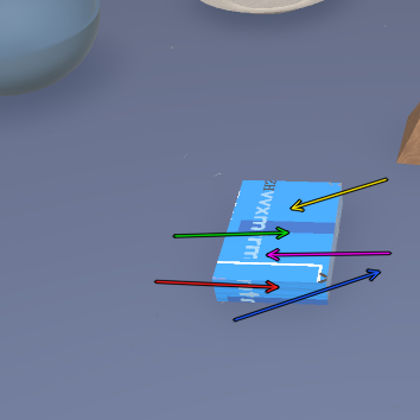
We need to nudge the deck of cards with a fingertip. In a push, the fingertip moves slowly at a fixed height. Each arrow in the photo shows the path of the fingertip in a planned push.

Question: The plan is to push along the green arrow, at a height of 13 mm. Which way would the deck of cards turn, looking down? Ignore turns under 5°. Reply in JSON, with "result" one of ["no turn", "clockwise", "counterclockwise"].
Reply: {"result": "no turn"}
